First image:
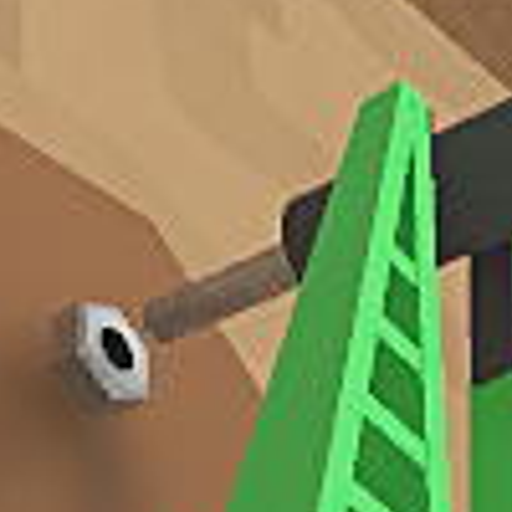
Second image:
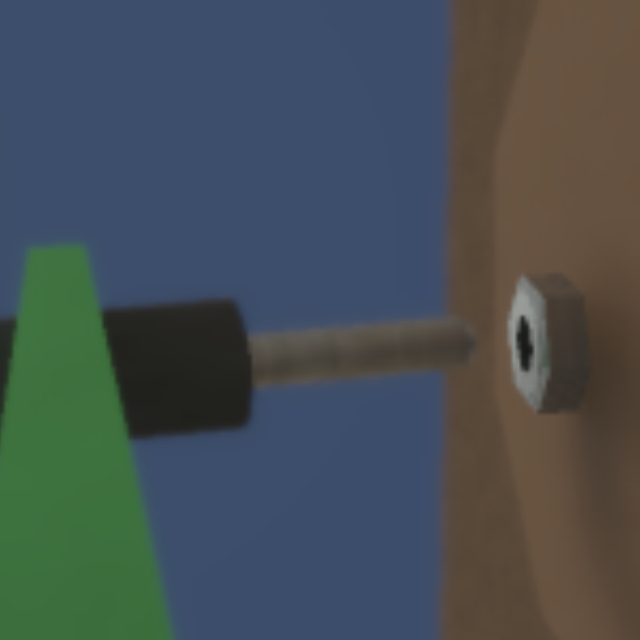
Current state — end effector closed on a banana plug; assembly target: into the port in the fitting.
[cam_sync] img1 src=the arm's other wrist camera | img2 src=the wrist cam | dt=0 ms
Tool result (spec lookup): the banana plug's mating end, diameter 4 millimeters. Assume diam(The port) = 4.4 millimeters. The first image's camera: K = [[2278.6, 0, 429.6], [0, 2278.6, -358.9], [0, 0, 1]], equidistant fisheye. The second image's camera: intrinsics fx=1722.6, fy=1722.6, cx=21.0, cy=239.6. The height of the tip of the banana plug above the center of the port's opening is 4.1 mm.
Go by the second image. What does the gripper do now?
Swing the banana plug's tail end 3° toward the top of the picture and 7° to the far side, pivoting on its tip. Move the banana plug 0.6 mm to the near side. Then push it straight in.
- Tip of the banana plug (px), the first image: [153, 324]
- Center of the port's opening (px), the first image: [116, 349]
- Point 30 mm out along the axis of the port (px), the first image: [395, 190]
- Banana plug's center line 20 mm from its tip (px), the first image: [338, 244]
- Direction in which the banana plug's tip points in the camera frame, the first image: [-0.80, 0.47, 0.37]
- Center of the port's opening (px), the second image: [525, 343]
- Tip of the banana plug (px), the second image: [468, 341]
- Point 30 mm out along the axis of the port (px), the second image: [127, 360]
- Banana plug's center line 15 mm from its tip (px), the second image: [275, 359]
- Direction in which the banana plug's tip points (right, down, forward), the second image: [0.99, -0.08, 0.11]
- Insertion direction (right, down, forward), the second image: [1.00, -0.04, -0.02]
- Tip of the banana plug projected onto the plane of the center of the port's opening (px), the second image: [522, 339]
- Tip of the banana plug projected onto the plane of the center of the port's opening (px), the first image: [117, 344]
